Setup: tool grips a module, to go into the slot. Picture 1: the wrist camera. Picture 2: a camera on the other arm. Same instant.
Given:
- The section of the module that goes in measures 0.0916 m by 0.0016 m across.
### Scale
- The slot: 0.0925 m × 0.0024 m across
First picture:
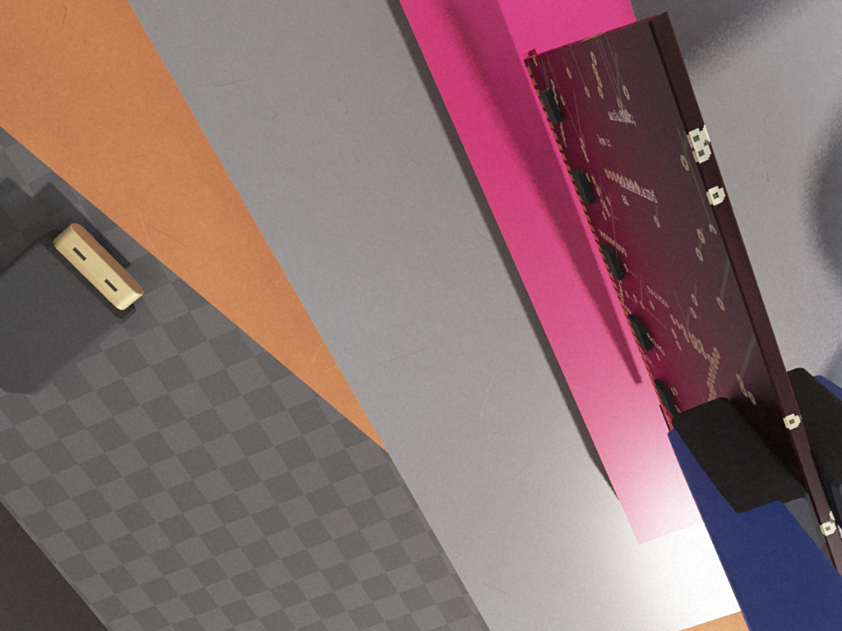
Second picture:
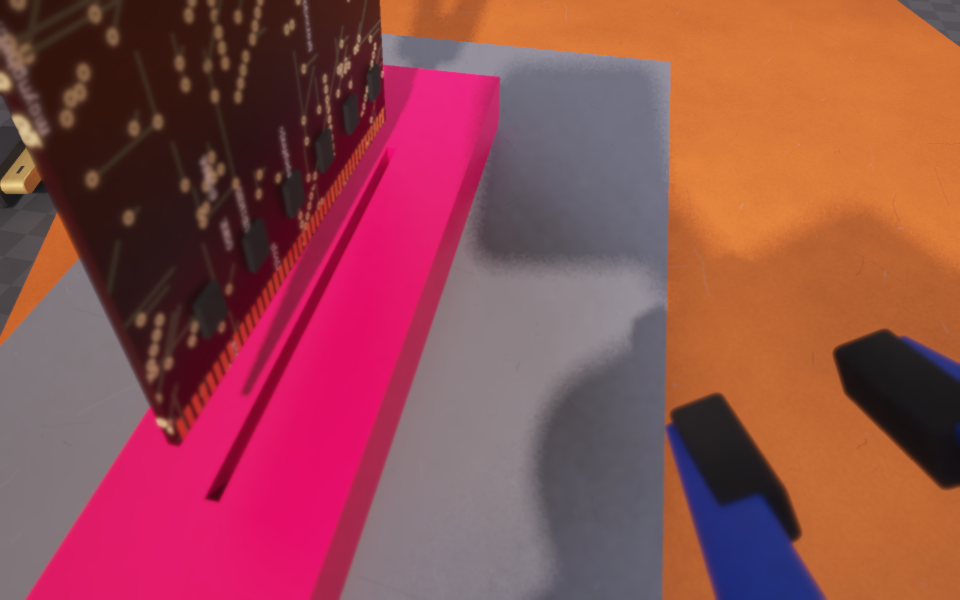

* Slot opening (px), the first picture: (612, 268)
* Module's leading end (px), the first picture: (618, 288)
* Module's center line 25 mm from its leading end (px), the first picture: (661, 331)
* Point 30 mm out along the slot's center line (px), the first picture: (658, 326)
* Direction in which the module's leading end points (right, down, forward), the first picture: [0.00, -0.31, 0.95]
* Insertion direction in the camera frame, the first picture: [0.01, -0.38, 0.92]
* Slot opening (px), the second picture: (323, 281)
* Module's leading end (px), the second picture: (306, 239)
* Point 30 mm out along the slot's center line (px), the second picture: (292, 151)
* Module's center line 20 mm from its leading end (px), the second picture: (290, 142)
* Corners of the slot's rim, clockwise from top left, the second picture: (385, 150), (395, 151), (223, 493), (208, 489)
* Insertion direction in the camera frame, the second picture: [0.00, 0.68, 0.73]
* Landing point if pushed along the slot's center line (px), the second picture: (316, 279)
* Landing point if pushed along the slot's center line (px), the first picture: (605, 270)

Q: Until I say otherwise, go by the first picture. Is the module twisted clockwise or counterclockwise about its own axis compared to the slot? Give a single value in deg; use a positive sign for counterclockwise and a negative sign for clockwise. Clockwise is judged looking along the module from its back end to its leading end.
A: 0

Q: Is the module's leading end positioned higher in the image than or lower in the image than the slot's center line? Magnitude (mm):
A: 0.4 mm lower

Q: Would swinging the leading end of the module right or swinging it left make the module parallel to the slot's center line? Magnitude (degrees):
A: 0°

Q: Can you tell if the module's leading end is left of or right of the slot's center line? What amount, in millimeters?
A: 1.4 mm left

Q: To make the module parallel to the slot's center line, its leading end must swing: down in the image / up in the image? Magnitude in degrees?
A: 4° up

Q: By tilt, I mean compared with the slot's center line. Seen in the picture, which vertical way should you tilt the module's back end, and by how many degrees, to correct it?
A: Down, 4°
